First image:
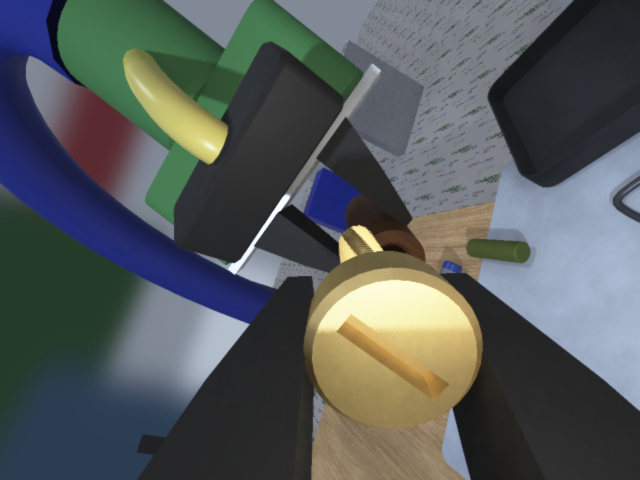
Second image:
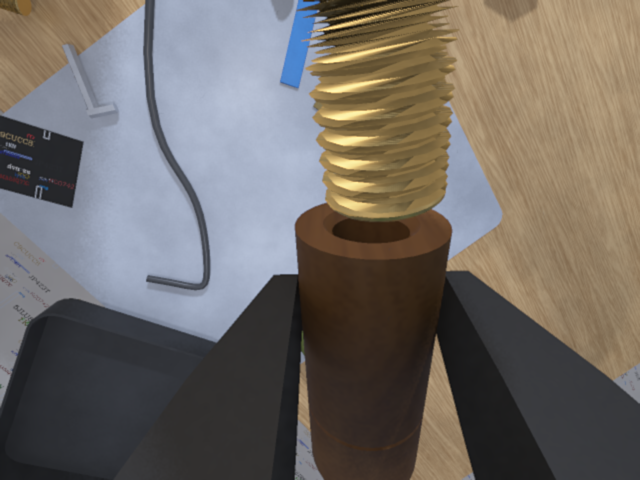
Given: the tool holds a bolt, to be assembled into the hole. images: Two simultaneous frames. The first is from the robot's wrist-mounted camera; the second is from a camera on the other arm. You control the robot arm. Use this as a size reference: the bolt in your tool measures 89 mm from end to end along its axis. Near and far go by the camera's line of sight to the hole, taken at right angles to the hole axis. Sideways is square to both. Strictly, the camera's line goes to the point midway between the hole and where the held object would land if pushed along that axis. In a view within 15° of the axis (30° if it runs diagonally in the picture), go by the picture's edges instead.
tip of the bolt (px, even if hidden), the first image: (357, 243)
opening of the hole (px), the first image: (391, 262)
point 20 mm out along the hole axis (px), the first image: (400, 282)
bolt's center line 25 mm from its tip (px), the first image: (361, 258)
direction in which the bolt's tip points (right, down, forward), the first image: [0.04, -0.21, 0.98]
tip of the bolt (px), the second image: (384, 193)
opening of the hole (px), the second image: (370, 221)
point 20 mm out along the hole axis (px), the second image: (374, 127)
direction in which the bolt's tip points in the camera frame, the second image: [0.15, 0.82, 0.55]
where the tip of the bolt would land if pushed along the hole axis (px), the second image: (379, 285)
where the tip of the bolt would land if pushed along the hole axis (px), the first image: (353, 231)
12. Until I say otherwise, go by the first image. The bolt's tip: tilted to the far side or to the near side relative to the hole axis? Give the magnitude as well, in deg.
9.8° to the far side
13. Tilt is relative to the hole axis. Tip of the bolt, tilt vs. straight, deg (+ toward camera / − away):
-9.8°
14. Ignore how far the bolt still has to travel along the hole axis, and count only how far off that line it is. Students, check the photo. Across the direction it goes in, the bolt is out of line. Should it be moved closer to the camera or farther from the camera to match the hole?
Farther
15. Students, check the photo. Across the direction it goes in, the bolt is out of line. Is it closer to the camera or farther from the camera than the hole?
Closer
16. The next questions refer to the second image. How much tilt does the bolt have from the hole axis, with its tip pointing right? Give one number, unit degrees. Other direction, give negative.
+4.9
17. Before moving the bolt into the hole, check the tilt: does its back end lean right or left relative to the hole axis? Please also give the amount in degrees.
4.9° left
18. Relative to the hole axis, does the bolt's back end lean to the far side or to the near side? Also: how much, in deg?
8.6° to the near side
